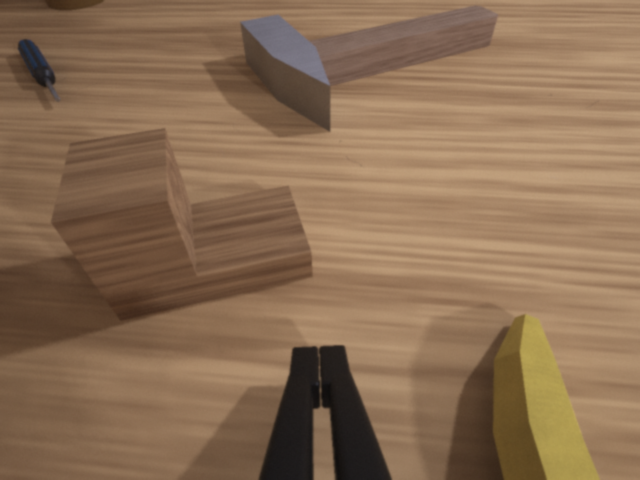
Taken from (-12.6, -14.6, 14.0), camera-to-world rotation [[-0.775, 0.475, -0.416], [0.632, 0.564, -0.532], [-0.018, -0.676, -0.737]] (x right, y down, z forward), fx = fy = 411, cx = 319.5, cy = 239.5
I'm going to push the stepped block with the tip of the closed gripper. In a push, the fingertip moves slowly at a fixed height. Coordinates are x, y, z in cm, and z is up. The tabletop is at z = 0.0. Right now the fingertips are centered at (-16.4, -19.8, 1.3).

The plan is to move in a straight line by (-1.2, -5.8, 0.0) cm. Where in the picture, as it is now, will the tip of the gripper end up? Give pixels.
(254, 240)

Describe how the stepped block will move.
It slides, and turns counterclockwise by about 25° (seen from above).

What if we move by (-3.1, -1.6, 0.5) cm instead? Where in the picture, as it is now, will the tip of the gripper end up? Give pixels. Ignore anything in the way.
(357, 271)

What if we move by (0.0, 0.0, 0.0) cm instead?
(319, 356)

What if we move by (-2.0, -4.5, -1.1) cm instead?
(289, 265)
